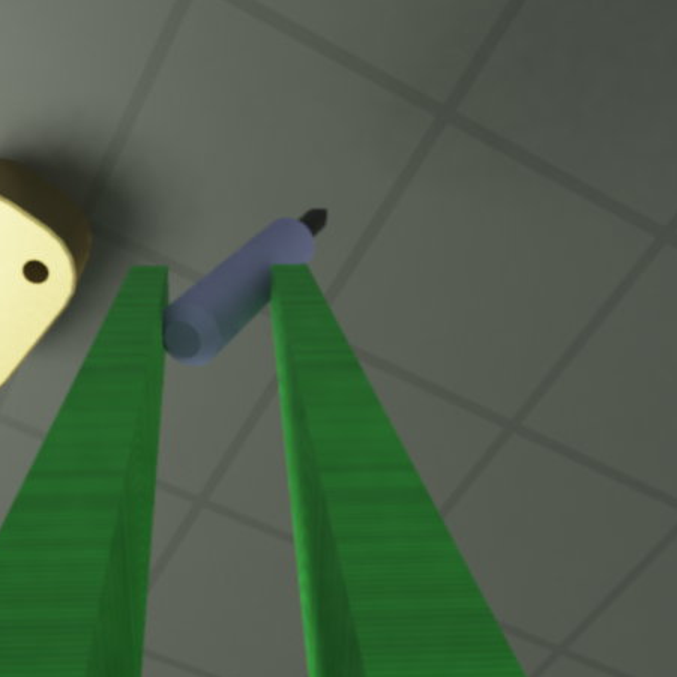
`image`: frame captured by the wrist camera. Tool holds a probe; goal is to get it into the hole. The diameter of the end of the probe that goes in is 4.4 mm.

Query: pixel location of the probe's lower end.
(325, 210)

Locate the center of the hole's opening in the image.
(35, 271)

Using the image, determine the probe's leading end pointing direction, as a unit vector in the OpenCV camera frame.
[0.37, -0.38, 0.85]

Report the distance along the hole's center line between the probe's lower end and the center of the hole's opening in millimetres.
1.8 mm

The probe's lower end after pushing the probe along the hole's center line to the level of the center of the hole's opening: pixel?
(325, 207)

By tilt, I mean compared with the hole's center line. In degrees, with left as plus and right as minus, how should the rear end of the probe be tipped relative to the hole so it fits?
-21.2°

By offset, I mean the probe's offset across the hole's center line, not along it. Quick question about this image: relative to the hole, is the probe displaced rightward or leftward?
It's displaced rightward.

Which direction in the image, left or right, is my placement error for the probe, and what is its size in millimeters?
Right, 53.4 mm

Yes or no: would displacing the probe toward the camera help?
No

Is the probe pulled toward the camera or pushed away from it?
pulled
